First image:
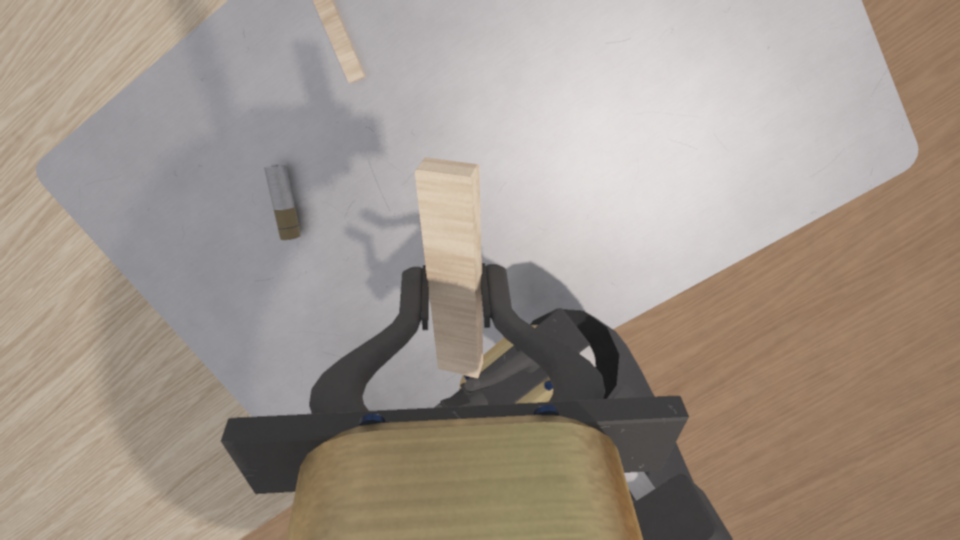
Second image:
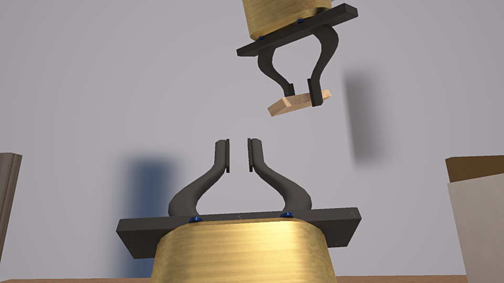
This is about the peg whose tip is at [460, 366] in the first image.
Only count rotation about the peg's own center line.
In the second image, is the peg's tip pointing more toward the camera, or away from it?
Toward

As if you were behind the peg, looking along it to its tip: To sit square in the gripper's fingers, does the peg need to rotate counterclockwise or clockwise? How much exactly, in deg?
Counterclockwise, 19°

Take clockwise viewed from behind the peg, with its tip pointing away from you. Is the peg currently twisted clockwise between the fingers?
Yes

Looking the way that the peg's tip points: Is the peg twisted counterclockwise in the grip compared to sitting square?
No

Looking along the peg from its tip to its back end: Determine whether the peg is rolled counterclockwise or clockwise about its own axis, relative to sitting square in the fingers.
Counterclockwise

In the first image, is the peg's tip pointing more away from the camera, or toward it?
Away
